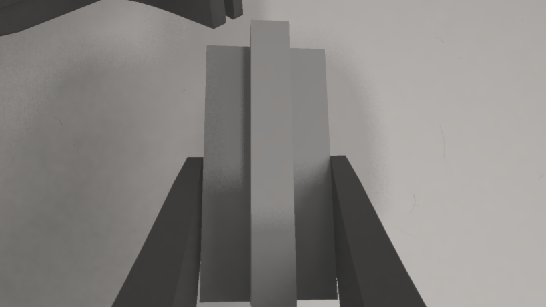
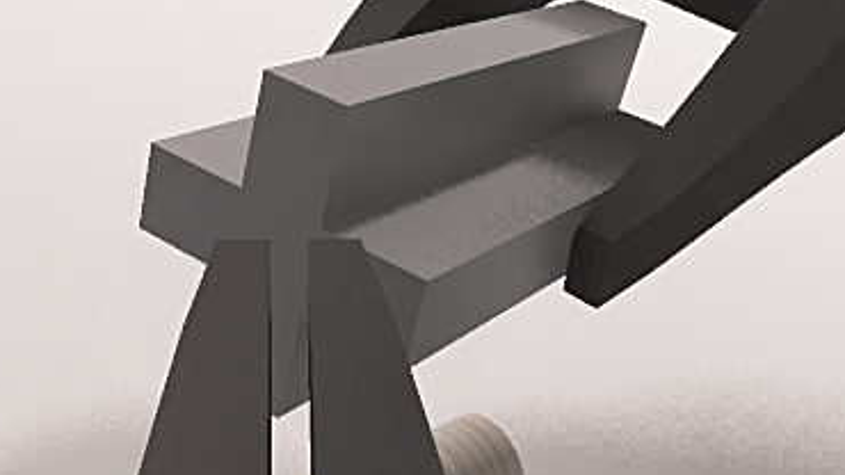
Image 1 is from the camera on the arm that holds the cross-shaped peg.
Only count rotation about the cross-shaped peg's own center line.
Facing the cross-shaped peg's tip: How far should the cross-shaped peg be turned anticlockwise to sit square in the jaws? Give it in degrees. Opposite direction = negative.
-4
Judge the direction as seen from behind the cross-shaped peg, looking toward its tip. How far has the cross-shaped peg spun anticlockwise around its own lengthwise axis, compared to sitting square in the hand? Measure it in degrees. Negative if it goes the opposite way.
-4
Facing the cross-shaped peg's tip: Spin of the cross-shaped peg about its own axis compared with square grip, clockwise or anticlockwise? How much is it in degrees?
anticlockwise, 4°
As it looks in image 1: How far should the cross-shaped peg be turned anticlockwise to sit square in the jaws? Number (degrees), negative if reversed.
4
